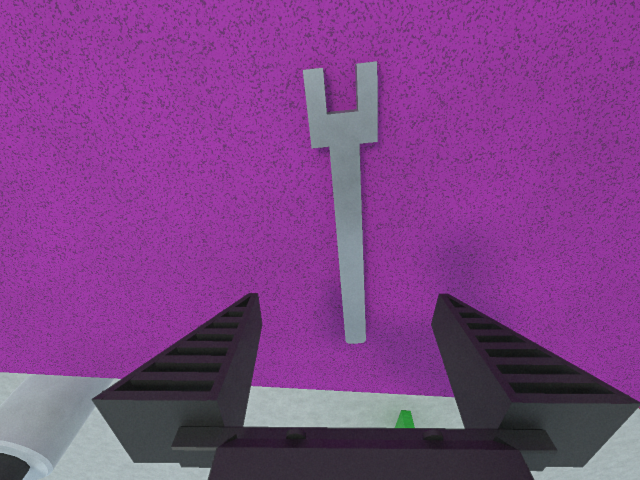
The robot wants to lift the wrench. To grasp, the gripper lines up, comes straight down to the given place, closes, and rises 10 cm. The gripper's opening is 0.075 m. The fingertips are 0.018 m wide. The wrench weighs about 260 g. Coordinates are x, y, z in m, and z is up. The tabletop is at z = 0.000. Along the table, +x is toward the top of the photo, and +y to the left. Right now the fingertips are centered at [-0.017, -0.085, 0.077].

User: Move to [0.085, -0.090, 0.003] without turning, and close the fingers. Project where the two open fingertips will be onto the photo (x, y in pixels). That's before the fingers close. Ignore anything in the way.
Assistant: [277, 38] and [436, 37]

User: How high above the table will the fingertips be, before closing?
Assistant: 0.003 m

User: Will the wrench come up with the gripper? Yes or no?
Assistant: No
